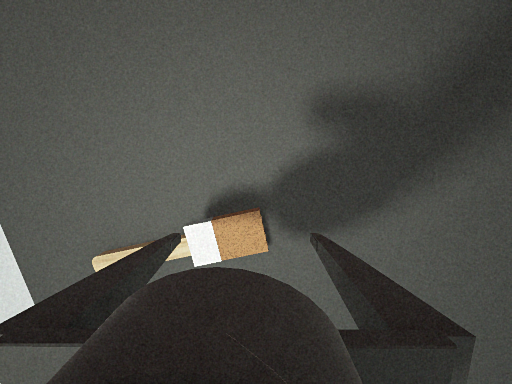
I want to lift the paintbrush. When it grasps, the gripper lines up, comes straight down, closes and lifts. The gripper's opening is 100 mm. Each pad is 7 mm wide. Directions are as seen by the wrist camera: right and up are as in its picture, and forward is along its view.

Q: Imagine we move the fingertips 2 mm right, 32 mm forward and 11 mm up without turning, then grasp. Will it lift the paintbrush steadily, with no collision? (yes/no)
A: no

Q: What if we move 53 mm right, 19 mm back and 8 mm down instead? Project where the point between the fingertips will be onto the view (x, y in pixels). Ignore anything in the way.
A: [320, 255]

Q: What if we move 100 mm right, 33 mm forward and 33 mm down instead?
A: [353, 264]
